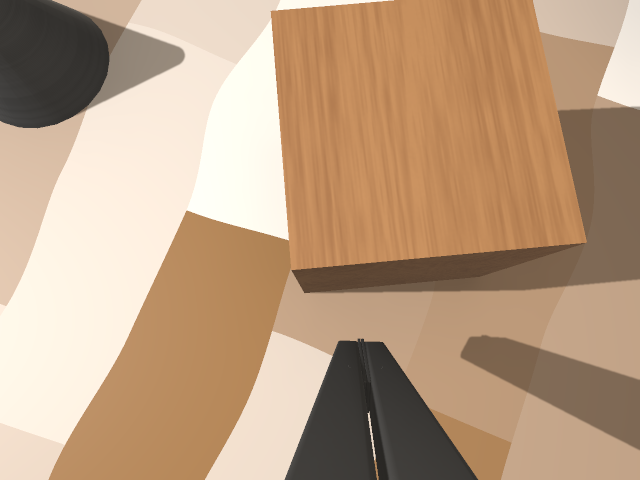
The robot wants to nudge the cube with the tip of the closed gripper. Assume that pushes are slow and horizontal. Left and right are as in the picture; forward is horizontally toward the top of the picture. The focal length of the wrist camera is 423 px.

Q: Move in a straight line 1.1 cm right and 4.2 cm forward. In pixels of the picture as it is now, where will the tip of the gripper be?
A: [397, 201]

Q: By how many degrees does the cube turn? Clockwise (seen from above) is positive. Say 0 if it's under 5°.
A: 0

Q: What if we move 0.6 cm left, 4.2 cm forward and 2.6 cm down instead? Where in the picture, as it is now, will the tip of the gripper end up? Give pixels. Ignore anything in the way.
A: [335, 223]

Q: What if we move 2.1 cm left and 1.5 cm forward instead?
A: [283, 294]

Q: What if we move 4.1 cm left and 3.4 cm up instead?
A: [161, 362]

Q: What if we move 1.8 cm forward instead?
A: [358, 283]

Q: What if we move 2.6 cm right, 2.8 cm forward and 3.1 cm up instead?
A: [494, 223]
